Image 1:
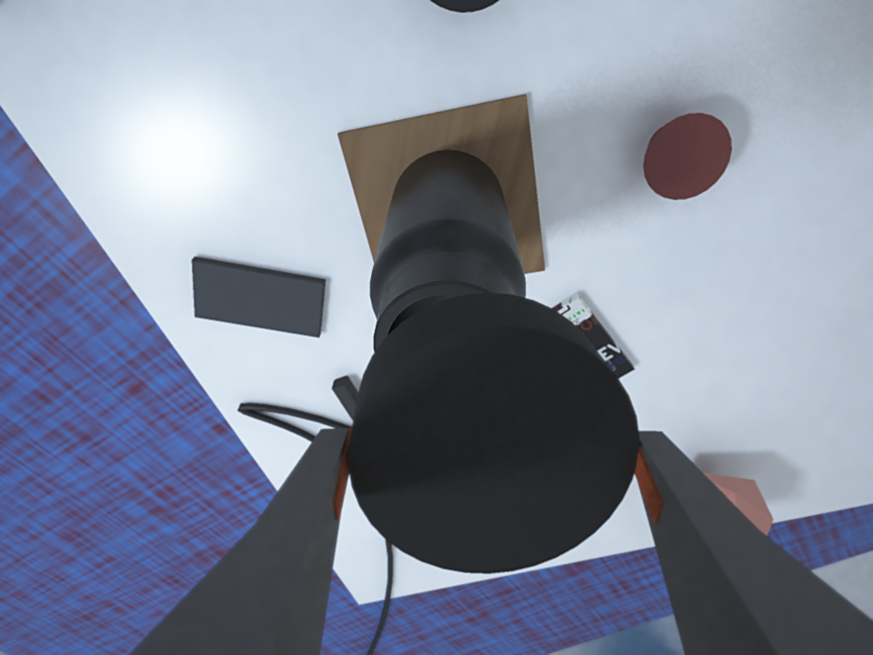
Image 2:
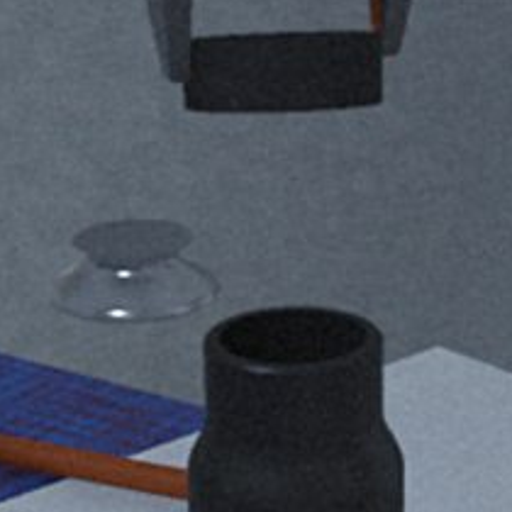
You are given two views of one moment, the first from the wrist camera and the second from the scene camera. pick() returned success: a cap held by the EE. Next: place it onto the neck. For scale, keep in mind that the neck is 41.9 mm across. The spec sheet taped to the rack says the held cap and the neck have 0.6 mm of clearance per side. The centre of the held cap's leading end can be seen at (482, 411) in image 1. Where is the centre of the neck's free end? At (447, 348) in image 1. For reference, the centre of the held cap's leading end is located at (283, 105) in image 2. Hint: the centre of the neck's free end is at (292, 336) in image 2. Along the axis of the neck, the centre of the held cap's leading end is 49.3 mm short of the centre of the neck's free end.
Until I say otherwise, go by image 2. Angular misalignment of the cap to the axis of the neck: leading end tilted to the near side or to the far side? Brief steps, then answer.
If it were straight, the cap would be seen about 75° from end-on
It's seen about 86° from end-on
Its rear end leans 86 - 75 = 11° to the far side, so its leading end points to the near side
Answer: near side
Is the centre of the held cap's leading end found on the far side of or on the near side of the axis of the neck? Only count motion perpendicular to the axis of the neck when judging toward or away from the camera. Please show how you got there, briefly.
Image 2: leading end at (283, 105), neck at (292, 336)
Image 1: leading end at (482, 411), neck at (447, 348)
Let g be the gap along the axis, d the offset away from image 2's camera, and s the offset to the right in image 2
s ≈ -1.1 mm
In image 2 it looks 53.3 mm out along the axis: 0.93 g + 0.36 d = 53.3
In image 1 it looks 11.4 mm out along the axis: 0.56 g - 0.77 d + 0.31 s = 11.4
Solving: g = 49.3 mm, d = 20.6 mm
Answer: far side
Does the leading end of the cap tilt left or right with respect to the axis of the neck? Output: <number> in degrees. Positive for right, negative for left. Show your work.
Leading end at (283, 105)
10 mm back along its center line: (282, 61)
If it were straight, that would be at (282, 62)
The difference has a component of 0.2 px left
At about 4.37 px/mm, that's 0.2 / 4.37 = 0.0 mm
Its rear end leans asin(0.0 / 10) = 0° that way
Answer: 0
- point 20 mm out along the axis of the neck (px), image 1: (447, 393)
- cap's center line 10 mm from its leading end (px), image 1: (490, 441)
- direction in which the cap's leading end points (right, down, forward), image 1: [-0.05, -0.37, 0.93]
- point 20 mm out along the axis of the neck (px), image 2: (291, 254)
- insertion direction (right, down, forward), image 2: [0.04, 0.92, 0.40]
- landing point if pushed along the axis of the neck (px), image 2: (287, 305)
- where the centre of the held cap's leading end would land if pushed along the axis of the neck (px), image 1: (472, 287)
